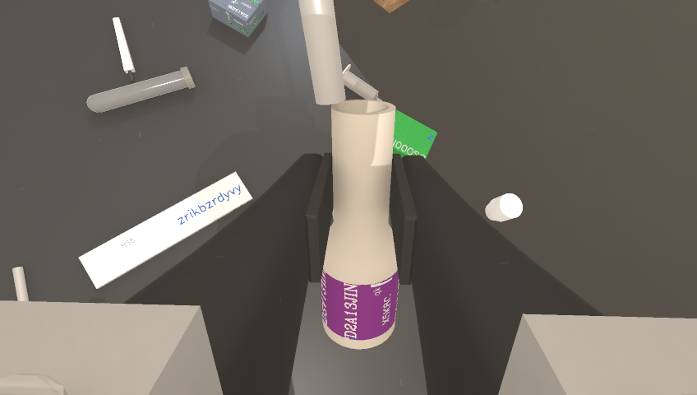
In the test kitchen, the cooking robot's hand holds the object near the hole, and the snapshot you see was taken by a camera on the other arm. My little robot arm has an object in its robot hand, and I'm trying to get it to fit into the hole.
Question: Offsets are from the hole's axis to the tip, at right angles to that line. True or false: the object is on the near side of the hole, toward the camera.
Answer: True
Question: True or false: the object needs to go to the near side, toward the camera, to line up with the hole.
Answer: False
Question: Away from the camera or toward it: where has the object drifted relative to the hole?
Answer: Toward it
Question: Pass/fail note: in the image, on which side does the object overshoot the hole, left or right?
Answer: Left
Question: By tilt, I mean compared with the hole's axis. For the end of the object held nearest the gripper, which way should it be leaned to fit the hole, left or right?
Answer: right
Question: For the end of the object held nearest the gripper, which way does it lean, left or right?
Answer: left
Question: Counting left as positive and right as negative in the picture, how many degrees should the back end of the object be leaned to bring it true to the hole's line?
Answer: -7°
